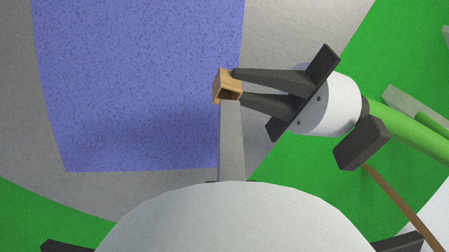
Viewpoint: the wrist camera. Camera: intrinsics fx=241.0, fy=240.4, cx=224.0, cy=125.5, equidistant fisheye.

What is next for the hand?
Tilt the gripped extrusion's back end 2.0 degrees right and 2.1 degrees away from the camera, pivoting on its leading end. Turn it 16.0 degrees clockwise, as seen from its back end. Move the gripped extrusion 1 mm left and 3 mm toward the camera. Then push it straight in.

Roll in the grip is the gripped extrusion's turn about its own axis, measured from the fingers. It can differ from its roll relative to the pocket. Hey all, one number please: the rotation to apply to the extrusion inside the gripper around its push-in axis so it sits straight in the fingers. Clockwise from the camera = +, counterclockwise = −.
-8.3°

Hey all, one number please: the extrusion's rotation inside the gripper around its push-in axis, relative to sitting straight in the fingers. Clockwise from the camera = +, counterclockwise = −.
8.3°

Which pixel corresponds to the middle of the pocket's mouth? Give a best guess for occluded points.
(227, 97)

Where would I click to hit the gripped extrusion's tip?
(228, 107)

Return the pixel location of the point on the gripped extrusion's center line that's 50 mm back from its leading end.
(230, 161)

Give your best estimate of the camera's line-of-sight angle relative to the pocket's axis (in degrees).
40.1 degrees

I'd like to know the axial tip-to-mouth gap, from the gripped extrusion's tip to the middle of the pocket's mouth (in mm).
8 mm

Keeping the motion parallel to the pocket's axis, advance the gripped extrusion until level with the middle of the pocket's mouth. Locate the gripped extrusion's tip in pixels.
(228, 100)

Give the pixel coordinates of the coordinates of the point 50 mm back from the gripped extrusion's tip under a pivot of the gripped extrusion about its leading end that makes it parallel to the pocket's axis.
(233, 163)
